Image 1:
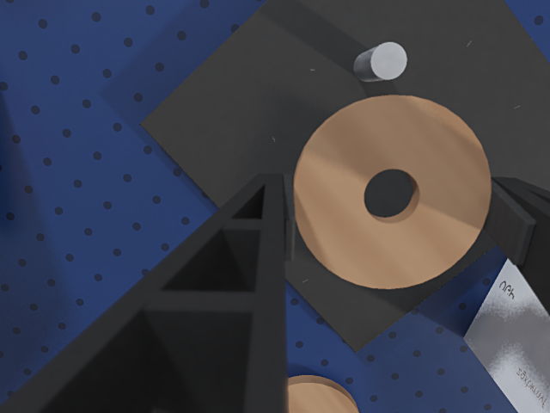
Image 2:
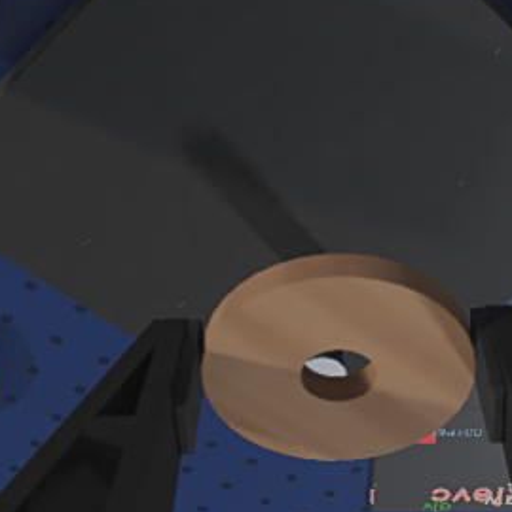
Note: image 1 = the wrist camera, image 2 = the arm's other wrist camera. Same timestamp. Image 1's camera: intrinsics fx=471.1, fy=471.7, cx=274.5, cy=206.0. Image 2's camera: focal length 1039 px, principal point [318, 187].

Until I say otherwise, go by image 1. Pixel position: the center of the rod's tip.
[388, 61]

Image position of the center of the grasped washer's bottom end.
[386, 191]

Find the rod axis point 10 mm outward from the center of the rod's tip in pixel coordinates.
[400, 57]

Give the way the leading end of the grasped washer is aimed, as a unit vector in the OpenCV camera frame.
[0.01, -0.22, 0.98]

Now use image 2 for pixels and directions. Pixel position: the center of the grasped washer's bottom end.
[337, 350]

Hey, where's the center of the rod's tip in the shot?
[322, 374]

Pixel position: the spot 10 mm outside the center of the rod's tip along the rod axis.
[323, 422]

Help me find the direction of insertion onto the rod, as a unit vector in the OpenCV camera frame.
[-0.01, -0.61, 0.79]

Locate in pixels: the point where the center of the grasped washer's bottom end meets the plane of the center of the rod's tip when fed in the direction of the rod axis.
[334, 259]

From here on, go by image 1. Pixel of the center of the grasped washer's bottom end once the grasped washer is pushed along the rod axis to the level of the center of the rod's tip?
[368, 175]

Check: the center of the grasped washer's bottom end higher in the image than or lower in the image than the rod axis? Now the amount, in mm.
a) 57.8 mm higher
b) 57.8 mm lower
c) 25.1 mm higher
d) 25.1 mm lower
d

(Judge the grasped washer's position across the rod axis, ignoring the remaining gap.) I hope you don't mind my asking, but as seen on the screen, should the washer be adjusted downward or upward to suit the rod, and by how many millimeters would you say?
Upward, 25.1 mm

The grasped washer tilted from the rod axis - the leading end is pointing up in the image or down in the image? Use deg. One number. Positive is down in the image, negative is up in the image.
1
